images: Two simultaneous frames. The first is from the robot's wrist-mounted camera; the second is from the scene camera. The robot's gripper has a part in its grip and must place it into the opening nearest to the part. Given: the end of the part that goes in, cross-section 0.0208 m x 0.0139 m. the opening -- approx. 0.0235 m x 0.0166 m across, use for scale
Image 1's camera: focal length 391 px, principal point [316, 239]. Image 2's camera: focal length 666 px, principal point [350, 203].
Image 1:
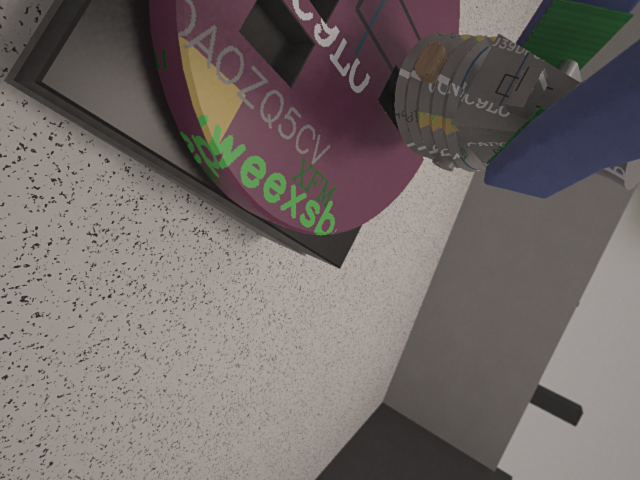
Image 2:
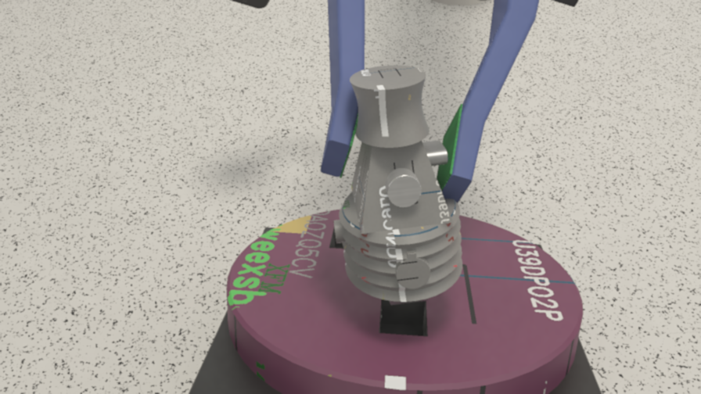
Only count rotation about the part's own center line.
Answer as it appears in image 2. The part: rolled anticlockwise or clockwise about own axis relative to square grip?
Anticlockwise

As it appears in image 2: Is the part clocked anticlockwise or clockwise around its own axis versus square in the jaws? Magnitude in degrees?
Anticlockwise, 8°
